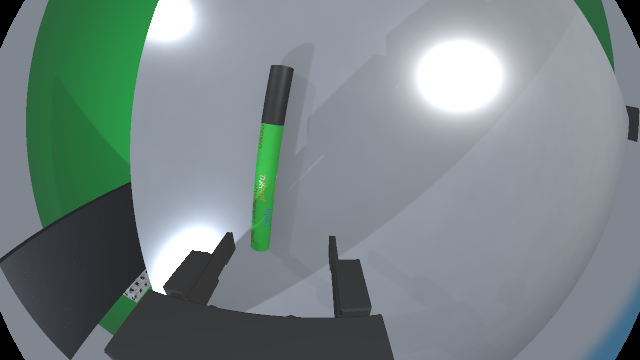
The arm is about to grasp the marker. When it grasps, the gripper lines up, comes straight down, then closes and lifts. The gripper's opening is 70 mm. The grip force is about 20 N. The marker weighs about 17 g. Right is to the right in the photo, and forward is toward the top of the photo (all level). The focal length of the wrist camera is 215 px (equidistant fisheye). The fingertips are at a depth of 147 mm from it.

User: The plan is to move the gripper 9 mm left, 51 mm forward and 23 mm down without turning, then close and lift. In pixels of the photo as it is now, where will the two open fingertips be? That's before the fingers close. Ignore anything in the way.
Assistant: (224, 166) and (315, 166)

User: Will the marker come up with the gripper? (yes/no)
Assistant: yes

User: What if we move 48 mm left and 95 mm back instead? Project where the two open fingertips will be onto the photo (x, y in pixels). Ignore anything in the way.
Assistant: (212, 311) and (277, 320)
